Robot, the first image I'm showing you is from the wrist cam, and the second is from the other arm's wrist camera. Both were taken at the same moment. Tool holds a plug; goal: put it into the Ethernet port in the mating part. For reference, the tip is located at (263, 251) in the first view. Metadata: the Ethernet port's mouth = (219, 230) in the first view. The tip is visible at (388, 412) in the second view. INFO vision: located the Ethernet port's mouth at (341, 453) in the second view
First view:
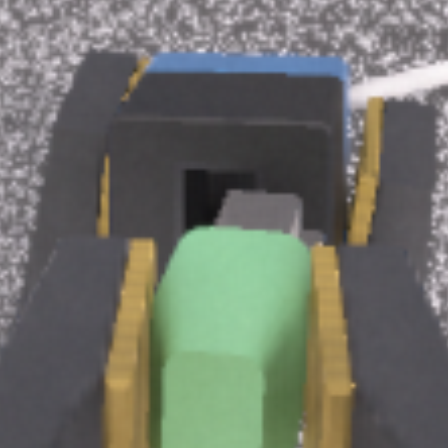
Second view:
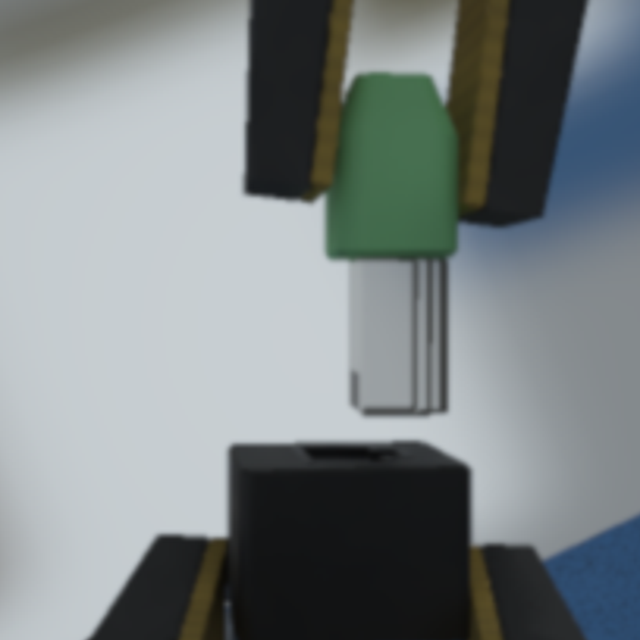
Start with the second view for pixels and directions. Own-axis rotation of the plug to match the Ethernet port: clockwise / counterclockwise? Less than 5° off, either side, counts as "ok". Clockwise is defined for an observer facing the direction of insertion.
ok
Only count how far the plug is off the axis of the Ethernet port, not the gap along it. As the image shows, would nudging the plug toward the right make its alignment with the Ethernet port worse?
Yes
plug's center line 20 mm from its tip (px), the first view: (234, 345)
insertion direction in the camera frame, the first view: [0.11, -0.22, 0.97]
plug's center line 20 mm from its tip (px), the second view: (388, 207)
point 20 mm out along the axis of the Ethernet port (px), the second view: (341, 249)
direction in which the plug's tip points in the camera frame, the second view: [0.00, 1.00, 0.02]
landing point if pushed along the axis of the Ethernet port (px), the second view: (388, 453)
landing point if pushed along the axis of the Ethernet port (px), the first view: (268, 235)
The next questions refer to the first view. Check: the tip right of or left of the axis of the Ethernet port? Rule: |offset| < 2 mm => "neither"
right
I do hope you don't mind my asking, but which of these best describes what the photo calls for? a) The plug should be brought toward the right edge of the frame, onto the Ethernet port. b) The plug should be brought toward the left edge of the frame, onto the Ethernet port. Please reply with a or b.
b
